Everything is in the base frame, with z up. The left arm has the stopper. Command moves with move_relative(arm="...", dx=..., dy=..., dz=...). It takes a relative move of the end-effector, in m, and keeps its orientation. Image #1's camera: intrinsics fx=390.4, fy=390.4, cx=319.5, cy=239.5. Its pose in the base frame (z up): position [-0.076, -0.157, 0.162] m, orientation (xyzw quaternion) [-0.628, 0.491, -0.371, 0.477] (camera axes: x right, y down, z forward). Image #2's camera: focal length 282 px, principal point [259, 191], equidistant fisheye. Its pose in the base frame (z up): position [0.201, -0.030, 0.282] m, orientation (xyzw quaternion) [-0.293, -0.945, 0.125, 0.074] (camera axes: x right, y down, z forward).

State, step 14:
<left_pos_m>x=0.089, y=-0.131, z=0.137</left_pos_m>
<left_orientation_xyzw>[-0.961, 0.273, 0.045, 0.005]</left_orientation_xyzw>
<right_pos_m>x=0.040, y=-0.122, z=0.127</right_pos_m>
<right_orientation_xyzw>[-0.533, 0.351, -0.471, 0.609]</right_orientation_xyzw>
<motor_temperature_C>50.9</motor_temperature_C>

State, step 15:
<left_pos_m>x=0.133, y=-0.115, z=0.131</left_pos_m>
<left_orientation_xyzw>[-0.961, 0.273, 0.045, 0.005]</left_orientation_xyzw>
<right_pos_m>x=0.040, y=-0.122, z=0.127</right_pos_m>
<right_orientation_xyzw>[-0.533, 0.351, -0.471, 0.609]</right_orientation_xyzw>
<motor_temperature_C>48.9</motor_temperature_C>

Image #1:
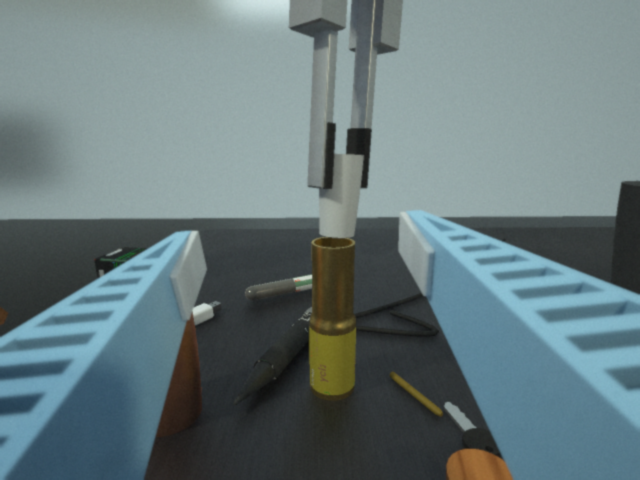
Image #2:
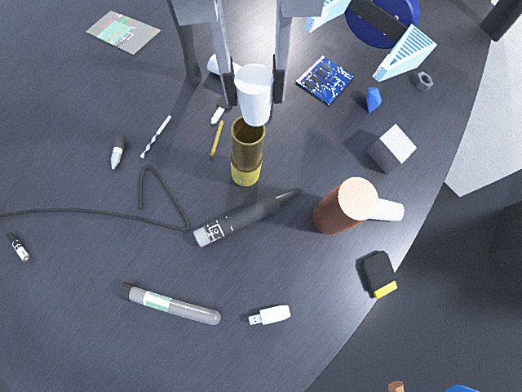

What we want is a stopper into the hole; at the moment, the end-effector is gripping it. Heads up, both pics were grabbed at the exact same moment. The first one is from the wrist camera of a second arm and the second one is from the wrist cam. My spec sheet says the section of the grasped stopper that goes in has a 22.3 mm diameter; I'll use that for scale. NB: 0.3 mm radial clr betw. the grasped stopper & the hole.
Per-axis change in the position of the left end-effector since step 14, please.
x=0.044, y=0.016, z=-0.006
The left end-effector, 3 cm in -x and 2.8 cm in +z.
move_relative(arm="left", dx=-0.030, dy=0.000, dz=0.028)
